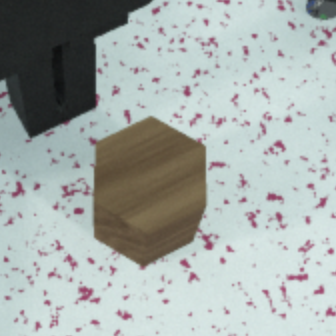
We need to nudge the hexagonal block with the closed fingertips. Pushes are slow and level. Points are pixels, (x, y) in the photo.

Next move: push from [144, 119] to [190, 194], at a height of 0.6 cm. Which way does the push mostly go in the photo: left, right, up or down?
down

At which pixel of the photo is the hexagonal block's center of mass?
[146, 194]

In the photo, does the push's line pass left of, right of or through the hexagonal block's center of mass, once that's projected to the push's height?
Right of it

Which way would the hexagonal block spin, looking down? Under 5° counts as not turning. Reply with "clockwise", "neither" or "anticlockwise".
clockwise
